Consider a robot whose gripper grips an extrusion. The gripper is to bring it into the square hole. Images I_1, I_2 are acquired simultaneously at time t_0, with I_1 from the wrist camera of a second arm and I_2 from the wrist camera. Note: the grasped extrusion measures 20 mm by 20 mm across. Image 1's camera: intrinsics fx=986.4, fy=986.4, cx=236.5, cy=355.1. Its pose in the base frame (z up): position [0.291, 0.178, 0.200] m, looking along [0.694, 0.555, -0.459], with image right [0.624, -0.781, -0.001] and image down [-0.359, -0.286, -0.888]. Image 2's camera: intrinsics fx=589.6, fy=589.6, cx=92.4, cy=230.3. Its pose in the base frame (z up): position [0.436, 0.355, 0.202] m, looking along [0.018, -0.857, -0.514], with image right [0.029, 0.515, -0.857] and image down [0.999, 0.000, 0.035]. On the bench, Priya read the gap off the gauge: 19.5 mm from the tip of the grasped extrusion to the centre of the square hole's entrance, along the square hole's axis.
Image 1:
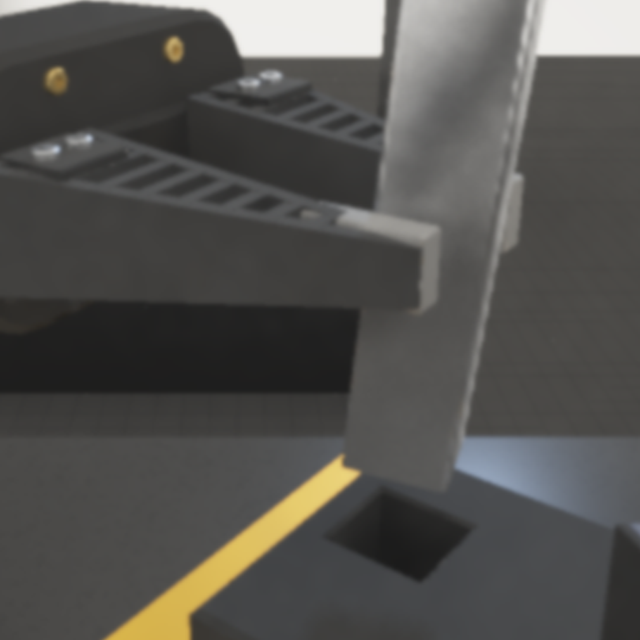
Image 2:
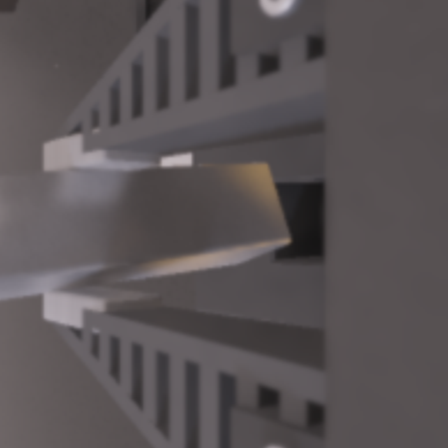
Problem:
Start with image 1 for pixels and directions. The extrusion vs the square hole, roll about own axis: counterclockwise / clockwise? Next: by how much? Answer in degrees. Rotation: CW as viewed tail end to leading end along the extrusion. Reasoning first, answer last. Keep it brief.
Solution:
Across its leading end, its midline runs from (352, 442) to (454, 466)
Matched to the square hole, that would run from (358, 435) to (449, 474)
So it's rolled about 18° counterclockwise
Final answer: counterclockwise, 18 deg

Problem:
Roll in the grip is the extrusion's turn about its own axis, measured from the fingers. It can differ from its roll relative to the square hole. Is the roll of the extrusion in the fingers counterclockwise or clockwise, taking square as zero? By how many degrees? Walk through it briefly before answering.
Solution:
Across its leading end, its midline runs from (352, 442) to (454, 466)
Square in the fingers, that would run from (358, 435) to (449, 474)
So it's rolled about 18° counterclockwise
Final answer: counterclockwise, 18 deg

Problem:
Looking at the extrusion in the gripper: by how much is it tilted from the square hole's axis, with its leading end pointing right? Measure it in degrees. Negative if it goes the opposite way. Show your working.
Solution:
Leading end at (402, 454)
50 mm back along its center line: (443, 204)
If it were straight, that would be at (425, 205)
The difference has a component of 17.5 px right
At about 6.0 px/mm, that's 17.5 / 6.0 = 2.9 mm
Its tail end leans asin(2.9 / 50) = 3° that way, so its leading end points left
Final answer: -3

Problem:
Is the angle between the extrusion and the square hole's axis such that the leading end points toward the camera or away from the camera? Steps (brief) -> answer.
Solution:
If it were straight, the extrusion would be seen about 57° from end-on
It's seen about 59° from end-on
Its tail end leans 59 - 57 = 2° away from the camera, so its leading end points toward the camera
Final answer: toward

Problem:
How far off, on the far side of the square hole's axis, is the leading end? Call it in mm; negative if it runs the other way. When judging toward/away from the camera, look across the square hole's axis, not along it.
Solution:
-1.7

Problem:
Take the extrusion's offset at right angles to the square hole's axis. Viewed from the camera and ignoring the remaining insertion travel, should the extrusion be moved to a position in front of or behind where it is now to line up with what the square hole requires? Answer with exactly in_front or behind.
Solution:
behind
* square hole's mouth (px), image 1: (400, 531)
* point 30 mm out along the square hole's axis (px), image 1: (412, 403)
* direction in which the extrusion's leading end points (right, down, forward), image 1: [-0.06, 0.89, 0.44]
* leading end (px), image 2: (249, 214)
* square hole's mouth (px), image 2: (304, 220)
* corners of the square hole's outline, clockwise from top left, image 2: (271, 182), (339, 175), (341, 263), (272, 260)
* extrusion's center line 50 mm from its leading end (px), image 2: (64, 233)
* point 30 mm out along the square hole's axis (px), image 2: (217, 223)
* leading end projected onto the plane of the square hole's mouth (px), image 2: (303, 213)
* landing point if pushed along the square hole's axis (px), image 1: (395, 535)

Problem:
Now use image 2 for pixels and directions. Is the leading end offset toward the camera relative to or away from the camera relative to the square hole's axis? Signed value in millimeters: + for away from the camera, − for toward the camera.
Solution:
0.0
